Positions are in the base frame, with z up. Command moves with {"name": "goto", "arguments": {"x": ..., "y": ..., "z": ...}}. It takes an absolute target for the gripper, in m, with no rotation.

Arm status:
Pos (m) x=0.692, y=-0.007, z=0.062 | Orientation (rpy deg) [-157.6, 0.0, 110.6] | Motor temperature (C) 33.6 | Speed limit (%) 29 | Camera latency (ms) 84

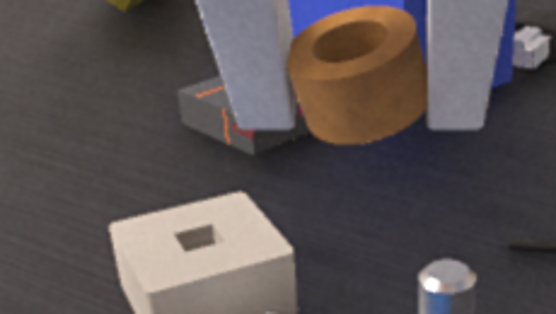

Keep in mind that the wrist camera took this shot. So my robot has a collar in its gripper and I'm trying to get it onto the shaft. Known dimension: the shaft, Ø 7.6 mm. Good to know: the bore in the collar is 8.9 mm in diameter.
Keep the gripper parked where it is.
{"name": "goto", "arguments": {"x": 0.692, "y": -0.007, "z": 0.062}}
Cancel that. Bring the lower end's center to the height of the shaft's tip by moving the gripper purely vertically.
{"name": "goto", "arguments": {"x": 0.692, "y": -0.007, "z": 0.039}}
